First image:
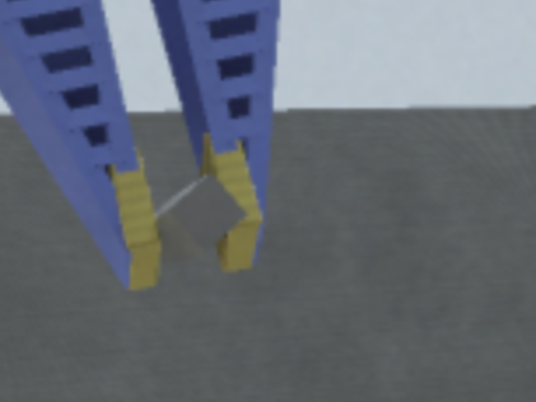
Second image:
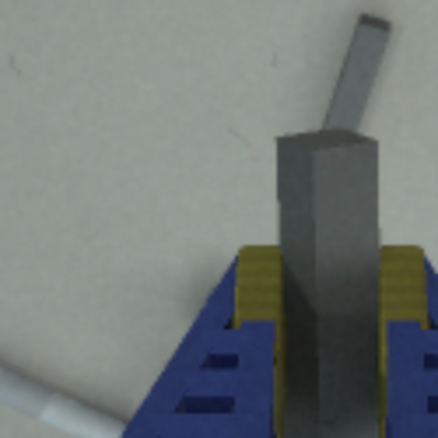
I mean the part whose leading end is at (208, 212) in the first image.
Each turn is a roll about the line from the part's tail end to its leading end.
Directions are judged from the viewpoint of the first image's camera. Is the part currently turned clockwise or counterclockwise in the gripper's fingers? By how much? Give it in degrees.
Counterclockwise, 31 degrees

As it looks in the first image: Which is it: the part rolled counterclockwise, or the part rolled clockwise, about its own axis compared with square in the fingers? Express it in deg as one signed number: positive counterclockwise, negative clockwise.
31

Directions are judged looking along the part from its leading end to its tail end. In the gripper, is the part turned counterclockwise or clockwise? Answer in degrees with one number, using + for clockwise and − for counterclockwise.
-31

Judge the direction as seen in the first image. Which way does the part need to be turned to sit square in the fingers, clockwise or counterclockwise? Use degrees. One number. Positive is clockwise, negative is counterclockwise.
31
